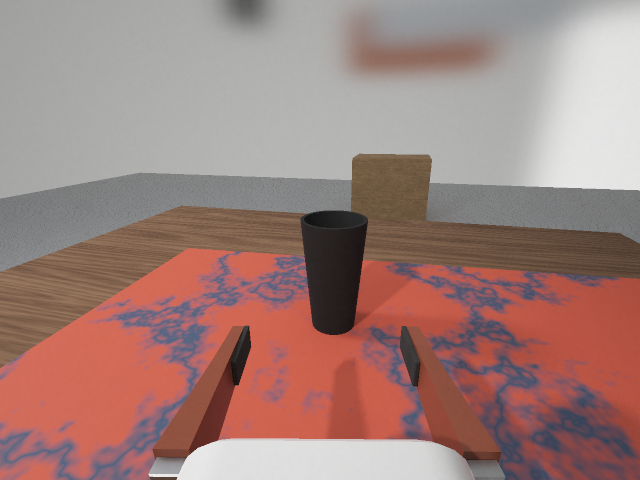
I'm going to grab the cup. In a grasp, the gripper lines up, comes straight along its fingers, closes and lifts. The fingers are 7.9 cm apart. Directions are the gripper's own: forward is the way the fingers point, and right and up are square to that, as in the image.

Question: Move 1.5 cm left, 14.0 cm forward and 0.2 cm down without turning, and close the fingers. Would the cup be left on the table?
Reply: Yes.
